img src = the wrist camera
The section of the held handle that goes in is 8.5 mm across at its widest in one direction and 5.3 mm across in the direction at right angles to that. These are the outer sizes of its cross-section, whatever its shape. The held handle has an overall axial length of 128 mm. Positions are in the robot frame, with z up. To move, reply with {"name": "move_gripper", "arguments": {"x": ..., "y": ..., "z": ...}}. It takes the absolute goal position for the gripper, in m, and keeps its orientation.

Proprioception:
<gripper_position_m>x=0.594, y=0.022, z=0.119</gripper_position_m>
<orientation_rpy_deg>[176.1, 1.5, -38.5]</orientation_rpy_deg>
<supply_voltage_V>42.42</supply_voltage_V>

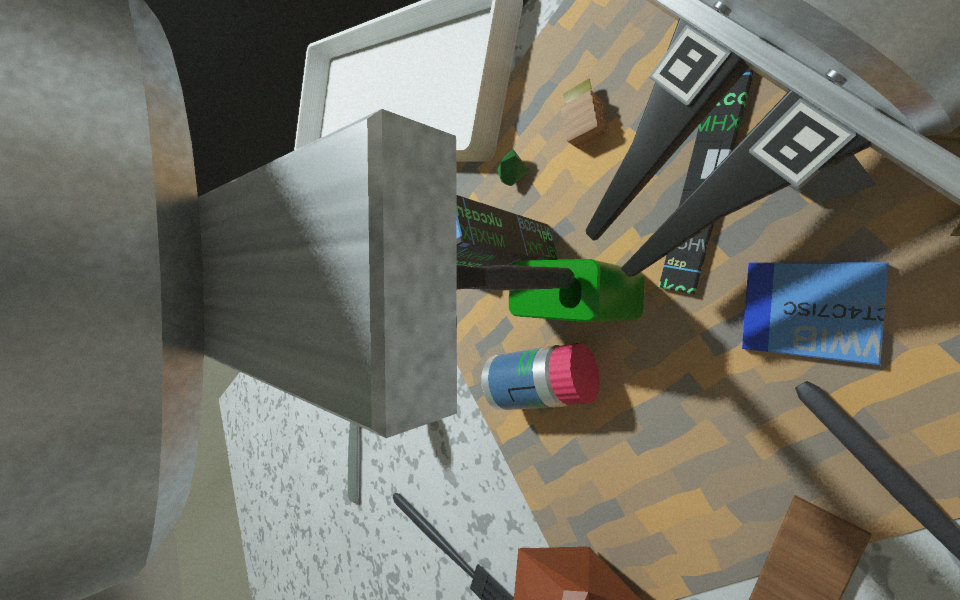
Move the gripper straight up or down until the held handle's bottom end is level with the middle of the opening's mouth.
{"name": "move_gripper", "arguments": {"x": 0.594, "y": 0.022, "z": 0.116}}
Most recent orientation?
[176.1, 1.5, -38.5]
